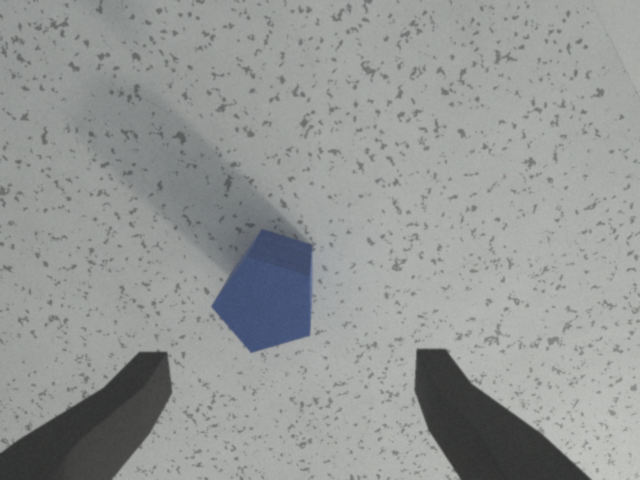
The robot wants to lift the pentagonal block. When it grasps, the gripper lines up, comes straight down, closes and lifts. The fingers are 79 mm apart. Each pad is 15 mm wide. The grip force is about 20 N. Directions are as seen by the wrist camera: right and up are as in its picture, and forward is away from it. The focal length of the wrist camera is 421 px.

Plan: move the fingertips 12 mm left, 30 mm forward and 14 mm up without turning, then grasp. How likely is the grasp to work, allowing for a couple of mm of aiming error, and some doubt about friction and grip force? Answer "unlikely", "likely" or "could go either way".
likely

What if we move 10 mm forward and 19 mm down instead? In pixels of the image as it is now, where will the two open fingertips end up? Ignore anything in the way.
(179, 417) and (407, 414)
